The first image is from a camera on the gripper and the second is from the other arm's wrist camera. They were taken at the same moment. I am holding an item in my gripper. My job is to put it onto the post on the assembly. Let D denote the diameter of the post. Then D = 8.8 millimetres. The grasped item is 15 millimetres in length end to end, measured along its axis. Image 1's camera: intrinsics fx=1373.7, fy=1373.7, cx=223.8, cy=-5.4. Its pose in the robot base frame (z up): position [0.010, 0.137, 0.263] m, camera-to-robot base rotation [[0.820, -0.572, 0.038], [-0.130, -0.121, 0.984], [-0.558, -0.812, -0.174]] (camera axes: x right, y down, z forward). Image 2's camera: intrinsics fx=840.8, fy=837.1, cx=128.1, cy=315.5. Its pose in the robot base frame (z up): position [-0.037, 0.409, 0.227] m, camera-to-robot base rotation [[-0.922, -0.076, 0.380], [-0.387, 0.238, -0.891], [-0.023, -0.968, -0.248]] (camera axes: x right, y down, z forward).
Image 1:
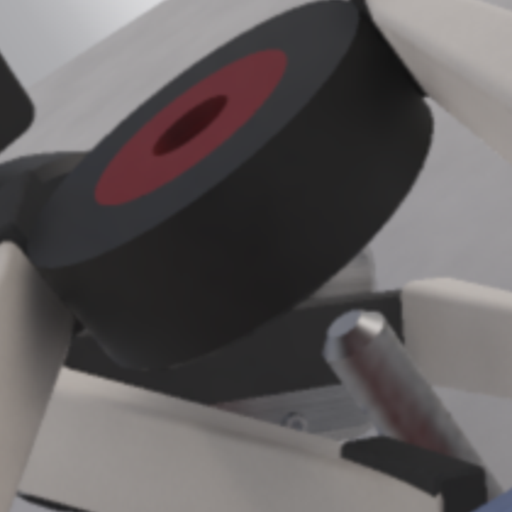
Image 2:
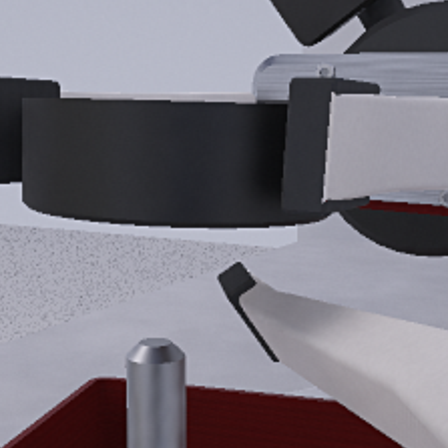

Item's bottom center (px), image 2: (176, 208)
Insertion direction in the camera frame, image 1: [0.56, 0.81, 0.17]
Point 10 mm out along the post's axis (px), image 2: (154, 275)
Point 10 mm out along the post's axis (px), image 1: (300, 261)

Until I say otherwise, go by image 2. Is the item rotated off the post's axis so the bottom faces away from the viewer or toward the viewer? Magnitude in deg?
Toward, 1 degree
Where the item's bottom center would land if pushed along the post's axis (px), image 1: (357, 351)

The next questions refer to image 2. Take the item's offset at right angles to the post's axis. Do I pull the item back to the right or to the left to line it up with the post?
left

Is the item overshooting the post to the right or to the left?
right
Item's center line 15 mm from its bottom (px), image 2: (180, 106)
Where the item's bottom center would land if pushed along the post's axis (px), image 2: (177, 327)
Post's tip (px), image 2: (155, 342)
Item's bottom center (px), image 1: (269, 227)

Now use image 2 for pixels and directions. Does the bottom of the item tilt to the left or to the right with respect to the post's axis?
Left

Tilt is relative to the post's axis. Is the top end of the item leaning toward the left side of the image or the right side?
Right side
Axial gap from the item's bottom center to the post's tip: 1.88 cm

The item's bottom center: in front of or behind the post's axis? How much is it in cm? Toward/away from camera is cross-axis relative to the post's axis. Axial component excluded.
Behind, 0.79 cm
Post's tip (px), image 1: (344, 323)

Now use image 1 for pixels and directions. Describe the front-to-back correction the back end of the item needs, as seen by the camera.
Leaning away from the camera

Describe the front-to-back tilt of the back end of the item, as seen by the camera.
Leaning toward the camera
